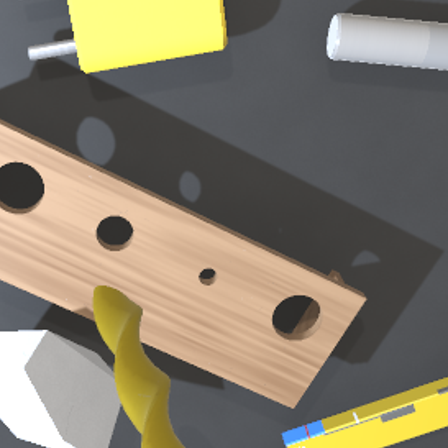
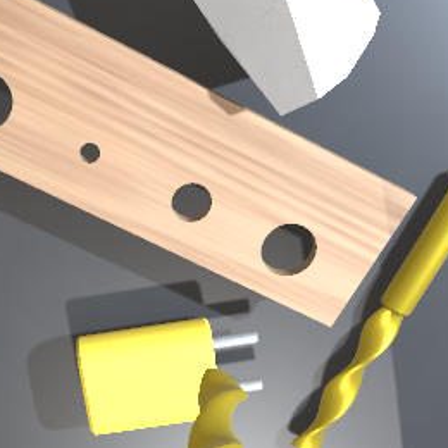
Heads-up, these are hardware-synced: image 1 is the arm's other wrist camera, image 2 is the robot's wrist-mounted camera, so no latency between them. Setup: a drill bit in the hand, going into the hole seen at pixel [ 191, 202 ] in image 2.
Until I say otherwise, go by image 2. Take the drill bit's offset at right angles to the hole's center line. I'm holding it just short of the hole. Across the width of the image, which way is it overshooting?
To the left.

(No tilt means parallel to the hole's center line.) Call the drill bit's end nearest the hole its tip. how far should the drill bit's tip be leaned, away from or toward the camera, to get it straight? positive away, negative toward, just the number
-10°

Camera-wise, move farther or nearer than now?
Nearer

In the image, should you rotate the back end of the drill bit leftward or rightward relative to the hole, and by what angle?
Rightward, 8°

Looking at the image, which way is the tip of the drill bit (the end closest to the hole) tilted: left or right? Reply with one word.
right
